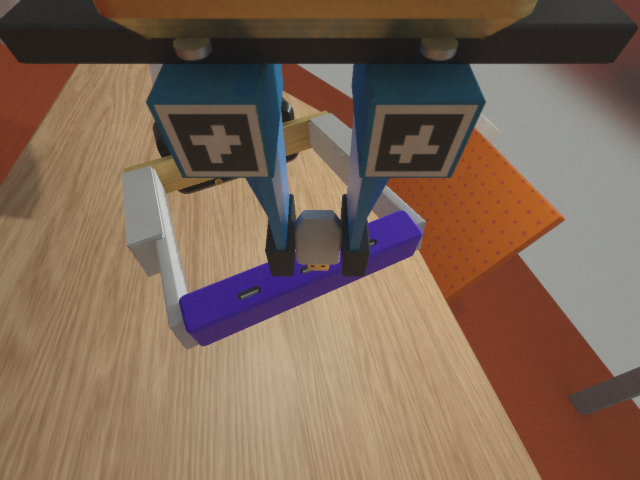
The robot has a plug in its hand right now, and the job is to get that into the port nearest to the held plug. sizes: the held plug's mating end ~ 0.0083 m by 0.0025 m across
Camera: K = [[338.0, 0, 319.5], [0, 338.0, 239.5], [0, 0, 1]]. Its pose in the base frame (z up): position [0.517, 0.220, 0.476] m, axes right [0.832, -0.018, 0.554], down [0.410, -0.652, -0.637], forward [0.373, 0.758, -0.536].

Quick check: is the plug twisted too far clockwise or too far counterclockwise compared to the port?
clockwise

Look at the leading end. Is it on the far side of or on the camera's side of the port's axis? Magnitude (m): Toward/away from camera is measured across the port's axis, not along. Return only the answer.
0.0030 m to the camera's side

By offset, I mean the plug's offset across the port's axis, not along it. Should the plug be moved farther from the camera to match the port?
Yes

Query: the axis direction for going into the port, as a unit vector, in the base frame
[0.53, 0.27, -0.80]

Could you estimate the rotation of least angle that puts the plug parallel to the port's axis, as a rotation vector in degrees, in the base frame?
[0, 0, 0]

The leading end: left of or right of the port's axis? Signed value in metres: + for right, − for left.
0.0026

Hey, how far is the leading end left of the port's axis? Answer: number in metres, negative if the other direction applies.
-0.0026

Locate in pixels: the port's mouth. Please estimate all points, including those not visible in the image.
[310, 267]

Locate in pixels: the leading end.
[317, 267]

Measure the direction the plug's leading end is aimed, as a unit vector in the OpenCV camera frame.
[-0.01, 0.55, 0.83]

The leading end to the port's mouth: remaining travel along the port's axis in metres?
0.0050 m

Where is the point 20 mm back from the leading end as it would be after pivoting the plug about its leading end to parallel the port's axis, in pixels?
[318, 237]

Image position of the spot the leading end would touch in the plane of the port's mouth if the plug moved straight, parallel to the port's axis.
[317, 274]

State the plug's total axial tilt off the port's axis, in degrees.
0.0
